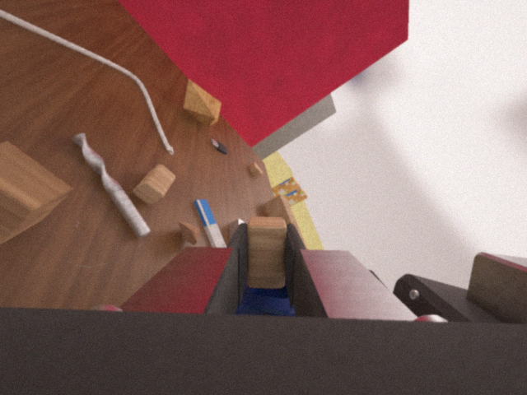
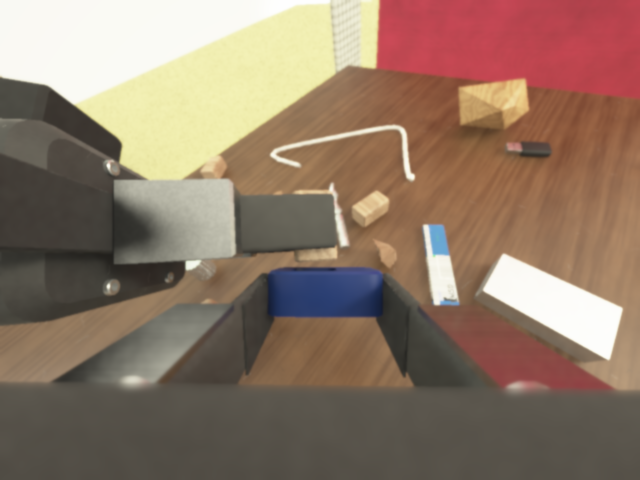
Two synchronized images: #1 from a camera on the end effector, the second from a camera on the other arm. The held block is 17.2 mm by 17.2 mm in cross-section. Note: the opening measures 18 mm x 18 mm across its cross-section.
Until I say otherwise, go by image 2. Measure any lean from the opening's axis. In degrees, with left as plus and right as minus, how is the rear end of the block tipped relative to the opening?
+4°
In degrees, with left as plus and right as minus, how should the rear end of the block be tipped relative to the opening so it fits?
-4°
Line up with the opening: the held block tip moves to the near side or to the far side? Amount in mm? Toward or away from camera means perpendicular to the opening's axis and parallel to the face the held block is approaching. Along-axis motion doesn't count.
3.4 mm to the near side
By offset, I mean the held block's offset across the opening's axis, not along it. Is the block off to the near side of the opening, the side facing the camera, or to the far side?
far
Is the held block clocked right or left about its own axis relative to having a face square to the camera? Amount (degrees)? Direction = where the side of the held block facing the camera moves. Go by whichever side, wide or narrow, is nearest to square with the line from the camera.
7 degrees right
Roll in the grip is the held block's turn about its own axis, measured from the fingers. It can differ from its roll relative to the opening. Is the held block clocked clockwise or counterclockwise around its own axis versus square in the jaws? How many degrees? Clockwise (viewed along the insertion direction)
0 degrees
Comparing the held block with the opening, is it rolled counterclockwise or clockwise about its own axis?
counterclockwise
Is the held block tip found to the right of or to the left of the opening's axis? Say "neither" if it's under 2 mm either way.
neither
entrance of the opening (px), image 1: [272, 285]
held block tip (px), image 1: [265, 278]
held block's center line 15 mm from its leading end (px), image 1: [266, 248]
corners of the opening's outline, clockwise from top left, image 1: [258, 274], [291, 278], [290, 300], [249, 293]
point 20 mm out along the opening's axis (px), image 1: [274, 245]
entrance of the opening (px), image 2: [314, 269]
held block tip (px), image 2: [314, 260]
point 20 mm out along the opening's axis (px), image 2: [314, 221]
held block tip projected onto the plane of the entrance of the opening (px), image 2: [314, 268]
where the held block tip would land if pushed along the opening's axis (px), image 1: [265, 284]
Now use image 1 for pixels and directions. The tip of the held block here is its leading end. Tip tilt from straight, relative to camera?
4° away from the camera.
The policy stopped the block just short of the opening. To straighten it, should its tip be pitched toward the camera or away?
Its tip should be pitched toward the camera.
